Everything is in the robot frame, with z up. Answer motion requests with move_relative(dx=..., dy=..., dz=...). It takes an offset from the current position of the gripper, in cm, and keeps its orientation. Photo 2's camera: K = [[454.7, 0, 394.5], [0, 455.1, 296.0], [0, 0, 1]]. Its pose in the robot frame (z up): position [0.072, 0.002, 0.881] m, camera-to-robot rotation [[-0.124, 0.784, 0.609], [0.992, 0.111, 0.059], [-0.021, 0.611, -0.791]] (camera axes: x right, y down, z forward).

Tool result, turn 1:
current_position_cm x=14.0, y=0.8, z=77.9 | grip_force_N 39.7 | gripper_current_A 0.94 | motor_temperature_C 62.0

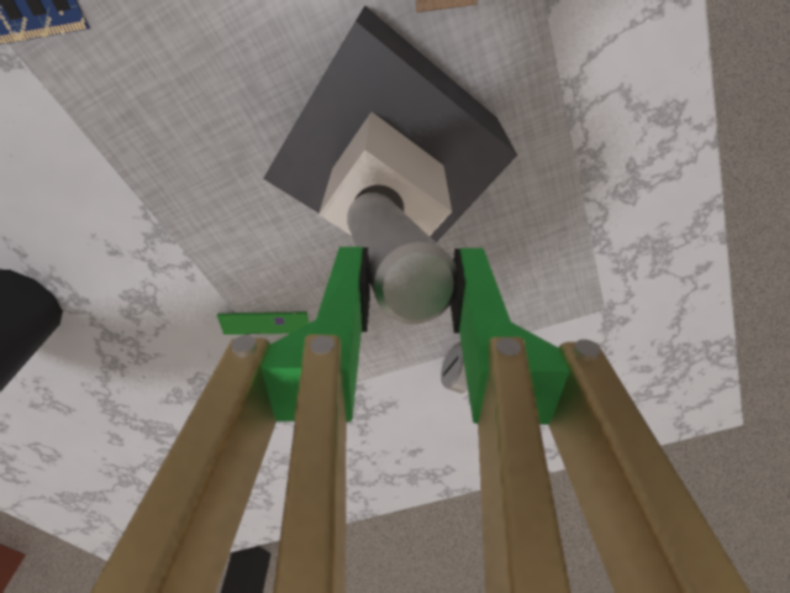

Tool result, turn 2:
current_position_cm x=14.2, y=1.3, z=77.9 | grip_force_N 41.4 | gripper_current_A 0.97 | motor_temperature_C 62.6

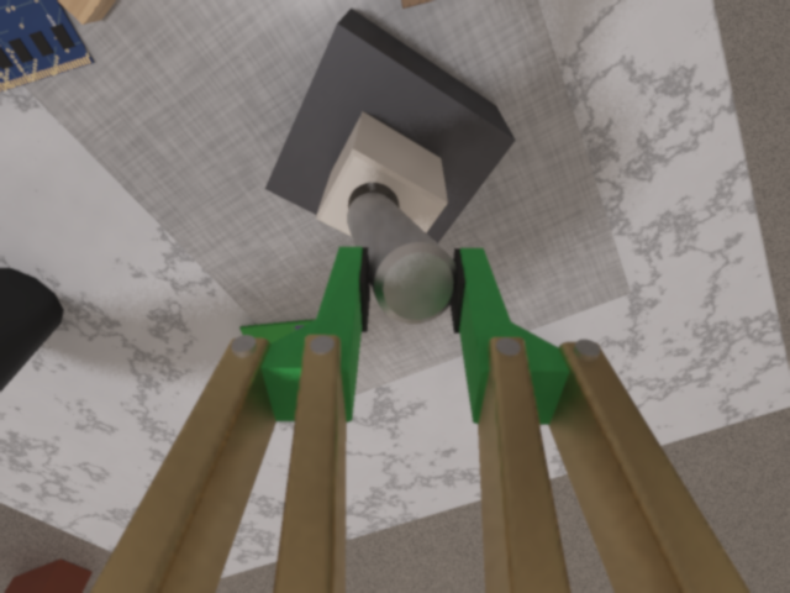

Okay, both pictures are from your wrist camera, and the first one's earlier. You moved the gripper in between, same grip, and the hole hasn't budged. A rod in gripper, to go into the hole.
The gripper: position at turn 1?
x=14.0, y=0.8, z=77.9
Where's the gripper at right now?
x=14.2, y=1.3, z=77.9
